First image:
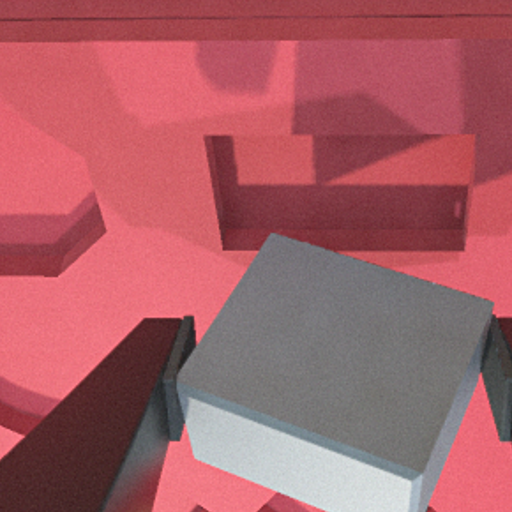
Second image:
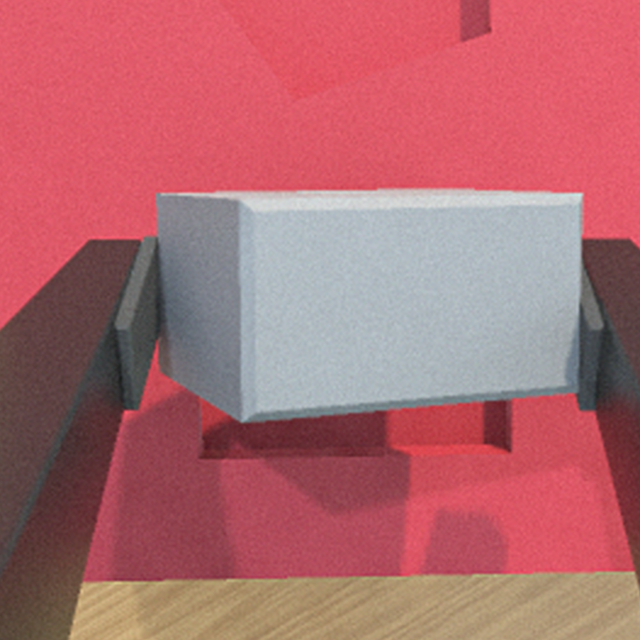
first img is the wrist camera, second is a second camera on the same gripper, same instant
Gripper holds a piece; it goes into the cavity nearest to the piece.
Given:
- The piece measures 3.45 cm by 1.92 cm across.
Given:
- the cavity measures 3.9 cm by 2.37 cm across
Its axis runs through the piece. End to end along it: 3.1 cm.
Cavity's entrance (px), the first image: (342, 197)
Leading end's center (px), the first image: (379, 303)
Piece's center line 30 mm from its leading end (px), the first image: (296, 462)
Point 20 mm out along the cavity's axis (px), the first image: (338, 297)
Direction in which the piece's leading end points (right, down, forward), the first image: [0.41, -0.72, 0.56]
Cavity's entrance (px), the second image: (354, 361)
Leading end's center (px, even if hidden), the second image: (303, 275)
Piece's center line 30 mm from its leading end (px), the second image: (420, 302)
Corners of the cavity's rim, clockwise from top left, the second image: (193, 269), (511, 262), (512, 453), (198, 459)
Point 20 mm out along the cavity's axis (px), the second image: (358, 393)
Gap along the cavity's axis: 11 mm
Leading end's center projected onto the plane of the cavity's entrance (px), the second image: (305, 266)
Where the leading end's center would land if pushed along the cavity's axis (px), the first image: (379, 251)

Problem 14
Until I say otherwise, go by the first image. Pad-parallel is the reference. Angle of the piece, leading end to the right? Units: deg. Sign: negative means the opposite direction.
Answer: 23.4

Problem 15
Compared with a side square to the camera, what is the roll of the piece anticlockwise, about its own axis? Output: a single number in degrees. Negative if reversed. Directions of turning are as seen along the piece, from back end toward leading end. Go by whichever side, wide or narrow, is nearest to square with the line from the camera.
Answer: 15.4

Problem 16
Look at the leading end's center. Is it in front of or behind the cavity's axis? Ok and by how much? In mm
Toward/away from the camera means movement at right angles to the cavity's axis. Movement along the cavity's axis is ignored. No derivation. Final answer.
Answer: Behind, 12 mm

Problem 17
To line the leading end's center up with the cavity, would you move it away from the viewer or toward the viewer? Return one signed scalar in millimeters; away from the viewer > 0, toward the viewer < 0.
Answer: -12

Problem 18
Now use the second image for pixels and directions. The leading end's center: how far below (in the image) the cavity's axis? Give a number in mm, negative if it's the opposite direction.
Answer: -12

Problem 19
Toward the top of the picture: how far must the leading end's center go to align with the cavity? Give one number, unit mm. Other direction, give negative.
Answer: -12

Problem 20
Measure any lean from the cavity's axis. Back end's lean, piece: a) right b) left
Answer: a

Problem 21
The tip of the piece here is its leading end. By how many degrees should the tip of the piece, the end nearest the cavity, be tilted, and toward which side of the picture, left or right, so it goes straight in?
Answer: 21.8° to the right

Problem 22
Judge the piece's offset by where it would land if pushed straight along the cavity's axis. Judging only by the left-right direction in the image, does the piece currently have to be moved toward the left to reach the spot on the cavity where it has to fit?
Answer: No

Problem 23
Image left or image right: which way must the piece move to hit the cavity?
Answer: Image right
